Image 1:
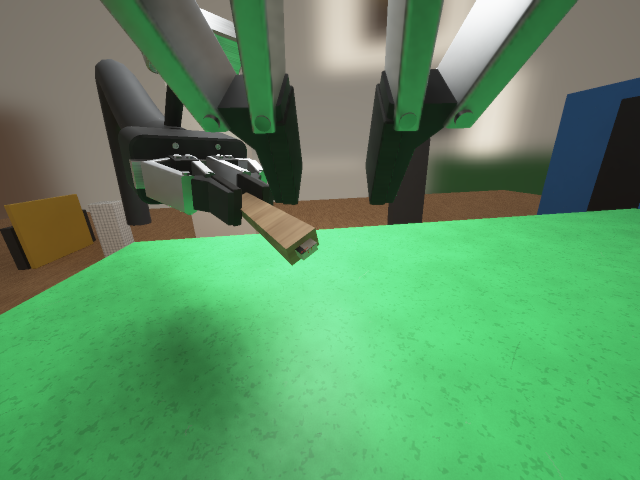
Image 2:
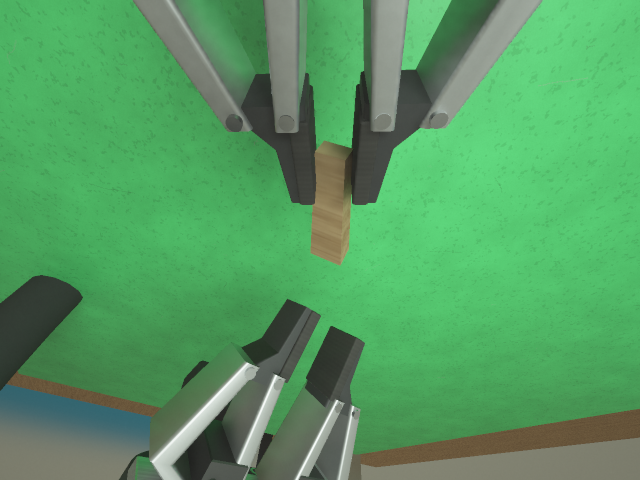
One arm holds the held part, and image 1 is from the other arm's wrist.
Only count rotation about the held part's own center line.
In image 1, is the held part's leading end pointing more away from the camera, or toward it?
toward

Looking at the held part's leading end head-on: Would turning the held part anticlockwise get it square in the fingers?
no

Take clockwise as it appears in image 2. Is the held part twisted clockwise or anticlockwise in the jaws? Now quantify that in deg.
24° clockwise
